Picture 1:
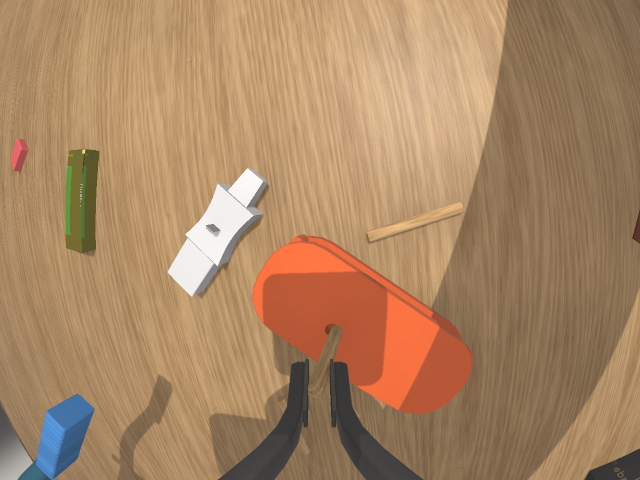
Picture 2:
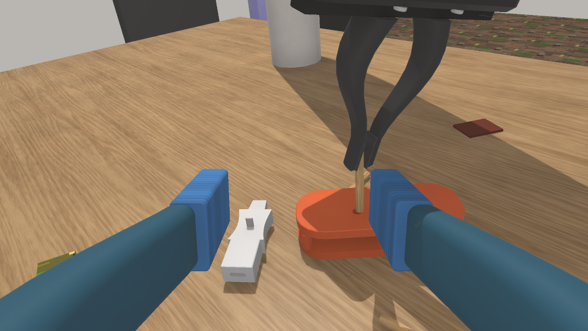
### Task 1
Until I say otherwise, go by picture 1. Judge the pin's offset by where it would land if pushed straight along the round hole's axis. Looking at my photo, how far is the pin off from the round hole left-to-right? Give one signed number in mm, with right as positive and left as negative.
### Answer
+2 mm
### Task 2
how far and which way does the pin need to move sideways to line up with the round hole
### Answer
2 mm left
